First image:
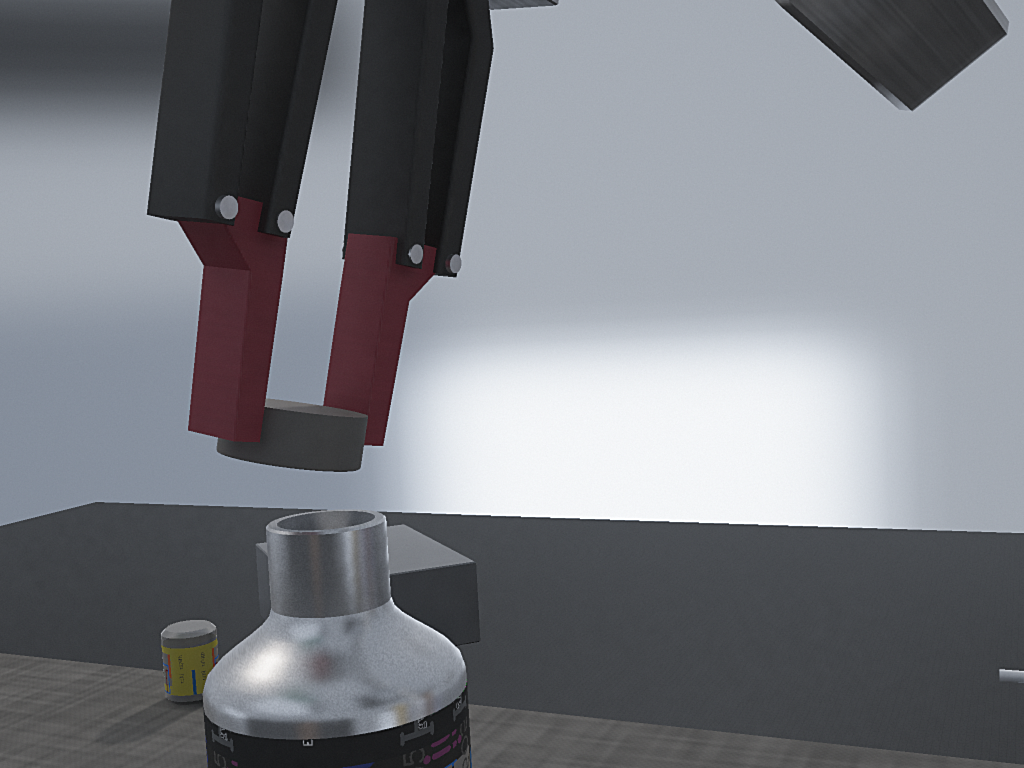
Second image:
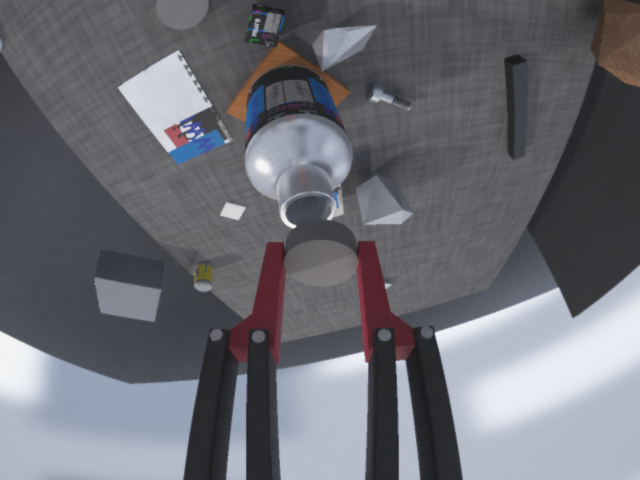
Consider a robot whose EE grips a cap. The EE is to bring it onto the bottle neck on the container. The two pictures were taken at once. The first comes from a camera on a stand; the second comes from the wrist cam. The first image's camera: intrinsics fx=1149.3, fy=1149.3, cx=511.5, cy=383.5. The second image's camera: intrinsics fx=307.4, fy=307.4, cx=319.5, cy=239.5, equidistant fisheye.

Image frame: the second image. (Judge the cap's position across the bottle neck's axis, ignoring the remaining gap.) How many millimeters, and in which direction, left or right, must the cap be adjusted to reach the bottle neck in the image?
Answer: 2.7 mm, left

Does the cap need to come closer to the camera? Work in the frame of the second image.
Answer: Yes.

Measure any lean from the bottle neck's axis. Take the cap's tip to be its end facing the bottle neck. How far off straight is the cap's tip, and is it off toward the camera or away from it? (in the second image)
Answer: 8°, away from the camera

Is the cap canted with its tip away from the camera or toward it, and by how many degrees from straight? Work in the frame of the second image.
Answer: Tip away from the camera, 8°

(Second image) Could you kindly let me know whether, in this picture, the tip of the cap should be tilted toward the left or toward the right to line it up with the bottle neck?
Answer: The tip should be tilted toward the left.

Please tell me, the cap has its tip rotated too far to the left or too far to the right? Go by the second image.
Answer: Too far to the right.

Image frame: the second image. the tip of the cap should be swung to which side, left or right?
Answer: left
